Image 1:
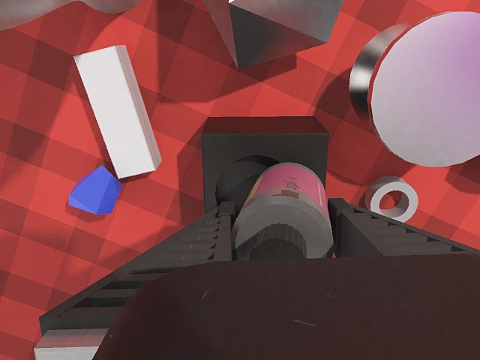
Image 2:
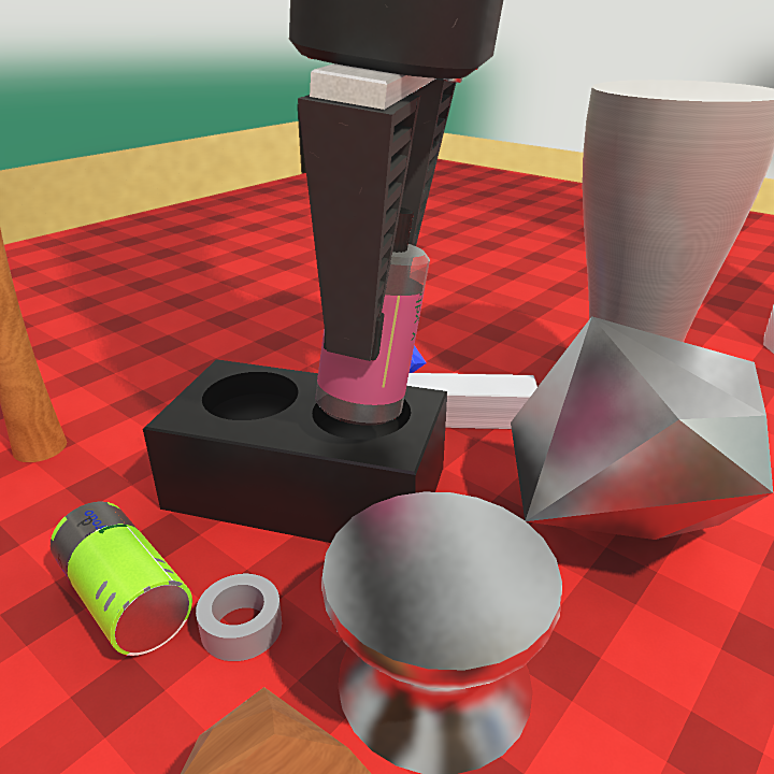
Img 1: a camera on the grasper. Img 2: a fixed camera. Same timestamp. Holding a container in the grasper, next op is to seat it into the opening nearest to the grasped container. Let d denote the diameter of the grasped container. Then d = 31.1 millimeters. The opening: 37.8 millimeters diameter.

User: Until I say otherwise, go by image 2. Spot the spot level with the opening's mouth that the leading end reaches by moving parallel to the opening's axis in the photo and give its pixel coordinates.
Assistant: [358, 432]

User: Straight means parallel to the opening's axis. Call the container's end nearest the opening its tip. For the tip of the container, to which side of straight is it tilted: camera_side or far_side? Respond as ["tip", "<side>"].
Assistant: ["tip", "camera_side"]

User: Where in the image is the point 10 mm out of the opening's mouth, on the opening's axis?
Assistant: [361, 388]

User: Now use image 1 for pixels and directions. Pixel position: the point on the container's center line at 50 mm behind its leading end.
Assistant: [281, 238]

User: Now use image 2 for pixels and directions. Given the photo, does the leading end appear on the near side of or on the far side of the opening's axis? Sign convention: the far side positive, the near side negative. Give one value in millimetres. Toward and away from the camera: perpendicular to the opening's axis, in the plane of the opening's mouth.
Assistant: -14.1

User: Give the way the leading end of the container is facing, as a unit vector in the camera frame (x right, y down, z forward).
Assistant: [-0.16, 0.91, 0.39]

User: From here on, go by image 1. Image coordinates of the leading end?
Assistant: [288, 196]

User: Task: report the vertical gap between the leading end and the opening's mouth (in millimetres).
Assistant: 10.5 mm

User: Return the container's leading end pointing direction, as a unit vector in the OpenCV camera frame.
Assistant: [0.16, -0.22, 0.96]

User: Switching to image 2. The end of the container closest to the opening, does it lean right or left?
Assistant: It leans left.

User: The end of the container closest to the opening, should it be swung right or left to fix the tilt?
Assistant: It should be swung right.

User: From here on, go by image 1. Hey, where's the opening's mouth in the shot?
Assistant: [256, 194]

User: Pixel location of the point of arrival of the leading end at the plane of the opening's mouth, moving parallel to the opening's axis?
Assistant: [286, 187]

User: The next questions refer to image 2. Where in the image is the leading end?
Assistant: [358, 407]

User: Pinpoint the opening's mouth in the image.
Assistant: [361, 411]

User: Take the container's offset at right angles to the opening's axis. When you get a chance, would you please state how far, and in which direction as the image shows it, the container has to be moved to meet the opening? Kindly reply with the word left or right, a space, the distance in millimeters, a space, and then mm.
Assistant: right 1.3 mm

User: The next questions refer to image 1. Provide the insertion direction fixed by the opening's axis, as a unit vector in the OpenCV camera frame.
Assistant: [0.00, -0.34, 0.94]

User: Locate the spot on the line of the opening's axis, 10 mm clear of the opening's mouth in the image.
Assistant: [256, 202]

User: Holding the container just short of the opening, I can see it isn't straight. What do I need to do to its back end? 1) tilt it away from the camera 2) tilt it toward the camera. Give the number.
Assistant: 1

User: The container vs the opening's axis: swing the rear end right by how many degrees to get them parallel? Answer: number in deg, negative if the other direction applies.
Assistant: 7.4

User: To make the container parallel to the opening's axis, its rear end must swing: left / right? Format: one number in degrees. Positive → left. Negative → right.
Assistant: -7.4
